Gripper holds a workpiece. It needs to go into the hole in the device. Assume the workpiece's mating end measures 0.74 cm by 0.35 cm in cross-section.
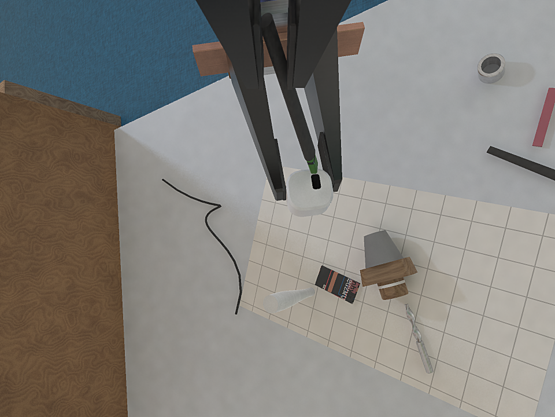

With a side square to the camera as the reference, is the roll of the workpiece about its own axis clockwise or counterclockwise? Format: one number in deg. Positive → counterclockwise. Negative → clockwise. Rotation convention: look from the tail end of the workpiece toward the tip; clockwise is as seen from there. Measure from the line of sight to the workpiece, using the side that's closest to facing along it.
-19
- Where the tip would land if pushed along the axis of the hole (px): [314, 169]
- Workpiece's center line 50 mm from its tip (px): [291, 99]
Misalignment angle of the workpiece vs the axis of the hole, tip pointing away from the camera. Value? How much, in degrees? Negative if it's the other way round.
-10
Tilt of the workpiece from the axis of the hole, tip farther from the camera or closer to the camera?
Closer
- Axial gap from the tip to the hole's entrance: 1.3 mm
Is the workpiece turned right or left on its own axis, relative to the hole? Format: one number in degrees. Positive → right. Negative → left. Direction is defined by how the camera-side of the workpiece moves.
-12
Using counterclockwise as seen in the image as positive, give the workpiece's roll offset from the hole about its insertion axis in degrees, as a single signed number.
-12
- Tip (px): [314, 168]
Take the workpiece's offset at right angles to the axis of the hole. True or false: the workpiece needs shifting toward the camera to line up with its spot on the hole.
True
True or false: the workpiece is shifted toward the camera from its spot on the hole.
False
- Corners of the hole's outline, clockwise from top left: [310, 174], [319, 173], [321, 188], [312, 189]
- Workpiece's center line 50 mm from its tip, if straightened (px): [326, 123]
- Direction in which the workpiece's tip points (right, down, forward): [0.27, 0.46, 0.84]
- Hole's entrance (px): [316, 181]
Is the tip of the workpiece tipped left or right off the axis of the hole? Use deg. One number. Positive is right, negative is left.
19
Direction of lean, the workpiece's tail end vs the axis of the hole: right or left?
Left
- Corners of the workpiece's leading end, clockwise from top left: [311, 162], [318, 162], [317, 173], [310, 174]
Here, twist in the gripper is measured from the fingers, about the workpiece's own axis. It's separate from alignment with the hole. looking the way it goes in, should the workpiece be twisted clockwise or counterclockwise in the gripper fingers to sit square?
counterclockwise
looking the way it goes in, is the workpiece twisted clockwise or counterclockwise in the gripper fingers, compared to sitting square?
clockwise
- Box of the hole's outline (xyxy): [310, 173, 321, 189]
